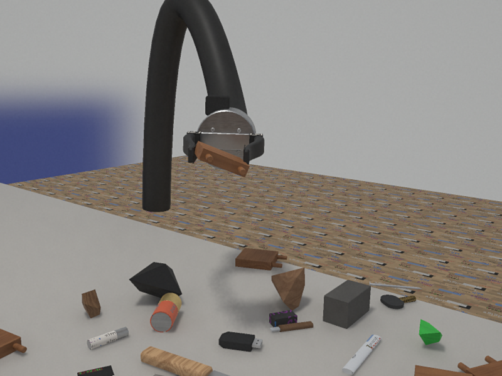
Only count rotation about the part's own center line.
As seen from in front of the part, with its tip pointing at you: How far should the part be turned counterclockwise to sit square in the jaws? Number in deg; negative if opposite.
21

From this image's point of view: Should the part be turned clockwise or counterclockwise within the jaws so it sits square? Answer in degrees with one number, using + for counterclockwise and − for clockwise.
21

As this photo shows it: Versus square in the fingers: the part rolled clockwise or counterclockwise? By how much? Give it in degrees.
clockwise, 21°
